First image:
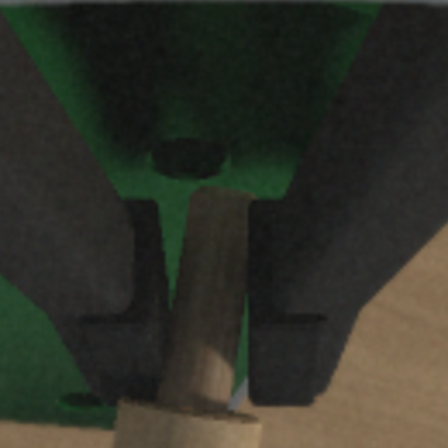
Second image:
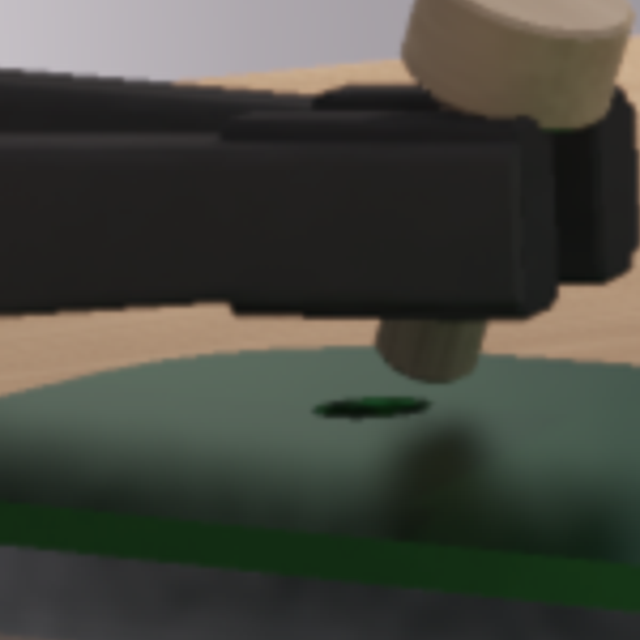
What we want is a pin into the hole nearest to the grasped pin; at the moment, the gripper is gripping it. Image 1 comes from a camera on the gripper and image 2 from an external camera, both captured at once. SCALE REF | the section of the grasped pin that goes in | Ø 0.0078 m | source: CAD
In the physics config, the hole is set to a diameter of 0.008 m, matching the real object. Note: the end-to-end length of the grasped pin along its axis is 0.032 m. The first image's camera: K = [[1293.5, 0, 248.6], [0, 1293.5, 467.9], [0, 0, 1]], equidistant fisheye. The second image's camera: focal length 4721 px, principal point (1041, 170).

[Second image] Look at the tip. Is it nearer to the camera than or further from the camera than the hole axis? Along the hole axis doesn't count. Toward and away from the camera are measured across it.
further
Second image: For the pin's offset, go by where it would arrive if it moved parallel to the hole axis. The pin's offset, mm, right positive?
3.7 mm
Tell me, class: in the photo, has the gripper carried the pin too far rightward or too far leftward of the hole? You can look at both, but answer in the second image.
It has carried it too far rightward.
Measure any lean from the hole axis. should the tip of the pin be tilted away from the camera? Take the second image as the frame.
no
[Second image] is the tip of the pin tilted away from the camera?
yes
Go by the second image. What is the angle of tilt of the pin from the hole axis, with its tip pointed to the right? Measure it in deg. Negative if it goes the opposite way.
-17
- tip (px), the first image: (227, 191)
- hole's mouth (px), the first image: (188, 159)
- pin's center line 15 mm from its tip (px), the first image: (204, 328)
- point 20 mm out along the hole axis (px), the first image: (185, 332)
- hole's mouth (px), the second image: (373, 407)
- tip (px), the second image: (422, 364)
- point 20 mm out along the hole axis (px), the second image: (360, 137)
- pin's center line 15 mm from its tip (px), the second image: (473, 186)
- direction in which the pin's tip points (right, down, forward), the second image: [-0.30, 0.88, 0.37]
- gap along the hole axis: 2.6 mm
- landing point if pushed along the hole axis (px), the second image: (423, 398)
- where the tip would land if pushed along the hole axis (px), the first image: (228, 170)
